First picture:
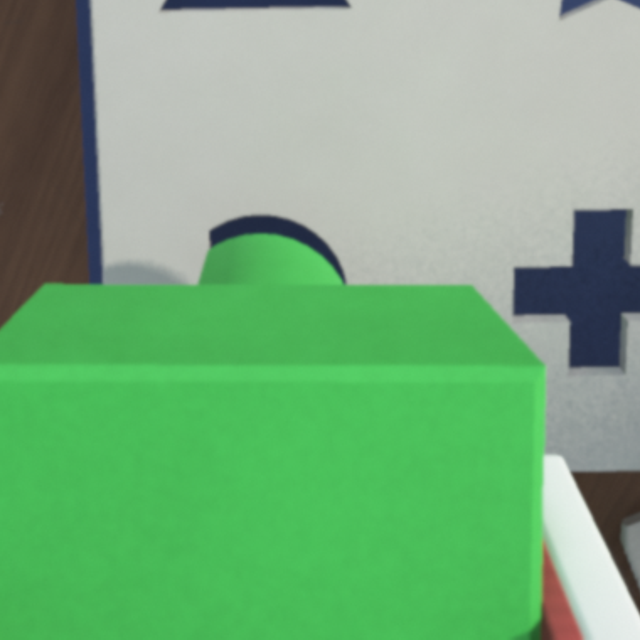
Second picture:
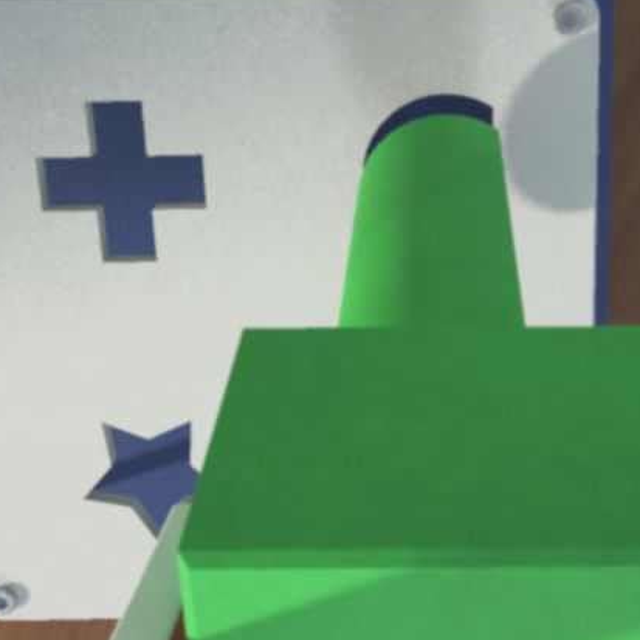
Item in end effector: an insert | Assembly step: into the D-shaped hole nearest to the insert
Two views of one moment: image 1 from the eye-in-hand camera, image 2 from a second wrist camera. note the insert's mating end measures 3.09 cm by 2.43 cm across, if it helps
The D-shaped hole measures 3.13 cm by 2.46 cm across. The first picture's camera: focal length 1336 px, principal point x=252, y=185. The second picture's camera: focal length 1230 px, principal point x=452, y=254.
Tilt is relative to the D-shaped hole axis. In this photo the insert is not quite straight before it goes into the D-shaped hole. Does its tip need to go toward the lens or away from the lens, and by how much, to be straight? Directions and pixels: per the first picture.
Toward the lens, 7°
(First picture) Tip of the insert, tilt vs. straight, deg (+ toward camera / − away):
-7°
